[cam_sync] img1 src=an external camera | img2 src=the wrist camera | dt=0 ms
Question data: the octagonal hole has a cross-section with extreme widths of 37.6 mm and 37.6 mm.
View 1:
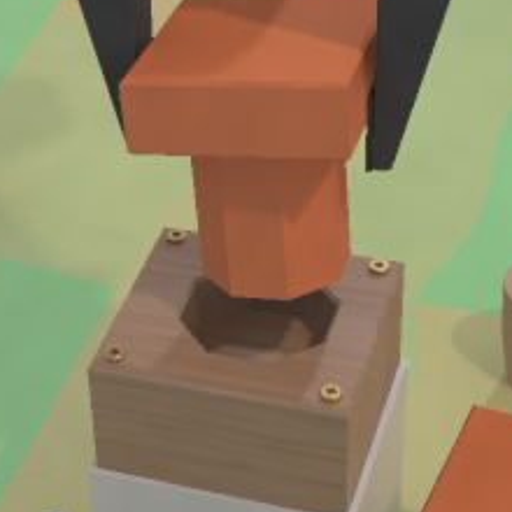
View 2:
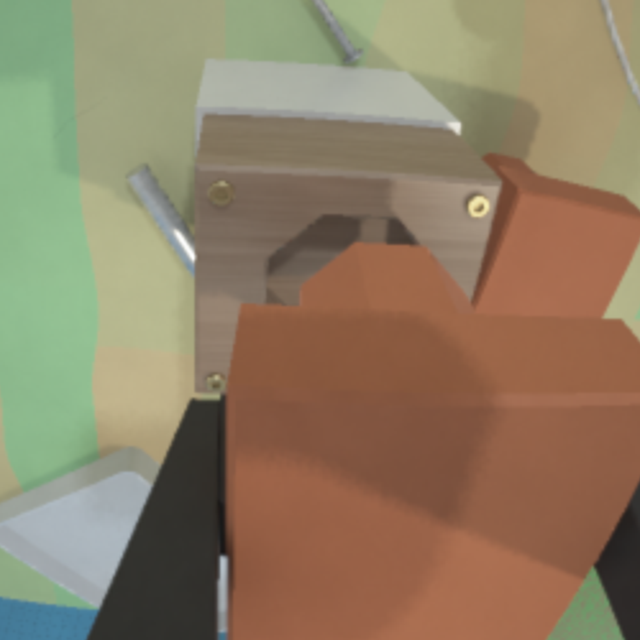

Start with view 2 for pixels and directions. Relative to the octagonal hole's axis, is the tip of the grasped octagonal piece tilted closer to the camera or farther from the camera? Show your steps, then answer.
Tip at (380, 320)
50 mm back along its center line: (419, 493)
If it were straight, that would be at (440, 516)
The difference has a component of 25.2 px closer to the camera
At about 3.69 px/mm, that's 25.2 / 3.69 = 6.8 mm
Its back end leans asin(6.8 / 50) = 8° that way, so its tip points farther from the camera
Answer: Farther

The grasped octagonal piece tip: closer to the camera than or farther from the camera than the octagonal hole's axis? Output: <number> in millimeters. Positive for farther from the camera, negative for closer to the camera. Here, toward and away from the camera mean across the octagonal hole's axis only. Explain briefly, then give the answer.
View 2: tip at (380, 320), octagonal hole at (348, 293)
View 1: tip at (276, 263), octagonal hole at (258, 309)
Let g be the gap along the axis, d the offset away from view 2's camera, and s the offset to the right in view 2
s ≈ 4.9 mm
In view 2 it looks 7.4 mm out along the axis: 0.58 g + 0.82 d - 0.02 s = 7.4
In view 1 it looks 11.7 mm out along the axis: 0.78 g - 0.63 d + 0.07 s = 11.7
Solving: g = 14.0 mm, d = -0.7 mm
Answer: -0.7

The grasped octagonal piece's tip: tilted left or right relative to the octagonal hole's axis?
Right

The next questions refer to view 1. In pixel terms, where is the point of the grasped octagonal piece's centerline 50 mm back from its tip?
(261, 83)

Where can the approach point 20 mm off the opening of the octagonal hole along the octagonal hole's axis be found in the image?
(257, 247)

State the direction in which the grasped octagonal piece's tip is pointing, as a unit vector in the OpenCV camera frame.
[0.17, 0.86, 0.48]

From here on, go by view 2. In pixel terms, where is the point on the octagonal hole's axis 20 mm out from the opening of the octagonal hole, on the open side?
(364, 348)

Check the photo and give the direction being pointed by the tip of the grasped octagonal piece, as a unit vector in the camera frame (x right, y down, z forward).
[0.06, -0.42, 0.91]

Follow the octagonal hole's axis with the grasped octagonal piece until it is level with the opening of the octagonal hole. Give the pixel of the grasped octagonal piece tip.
(368, 284)

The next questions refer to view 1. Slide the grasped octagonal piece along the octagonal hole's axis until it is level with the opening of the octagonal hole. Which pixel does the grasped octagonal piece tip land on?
(277, 306)
